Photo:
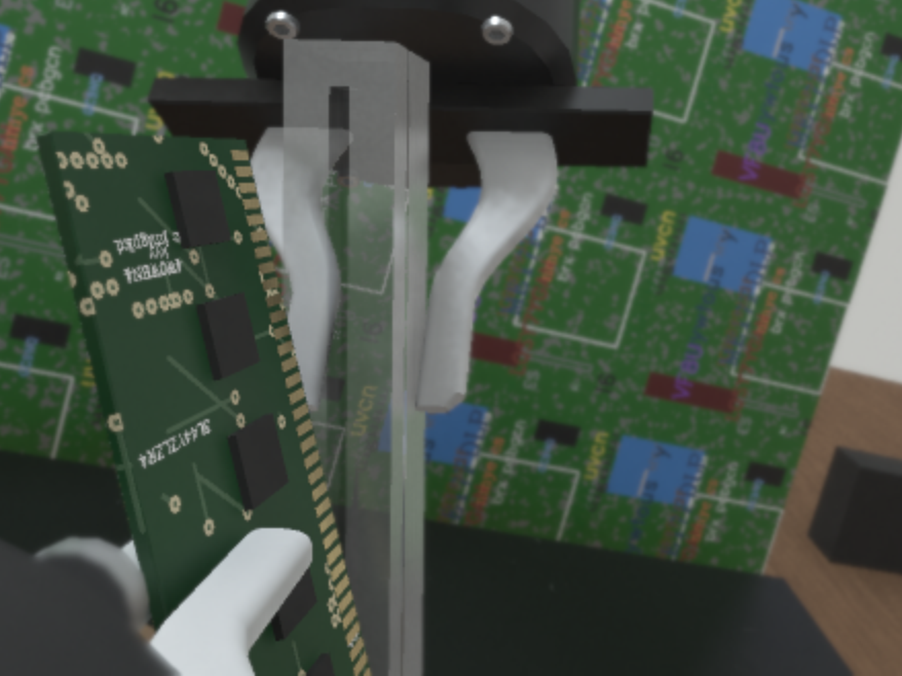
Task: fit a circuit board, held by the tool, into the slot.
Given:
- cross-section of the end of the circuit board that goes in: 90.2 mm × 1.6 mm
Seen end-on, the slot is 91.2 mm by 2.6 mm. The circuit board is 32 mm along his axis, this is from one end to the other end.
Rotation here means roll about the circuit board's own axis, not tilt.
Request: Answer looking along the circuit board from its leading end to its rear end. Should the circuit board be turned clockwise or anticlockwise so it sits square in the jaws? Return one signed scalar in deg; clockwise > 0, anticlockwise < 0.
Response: -14
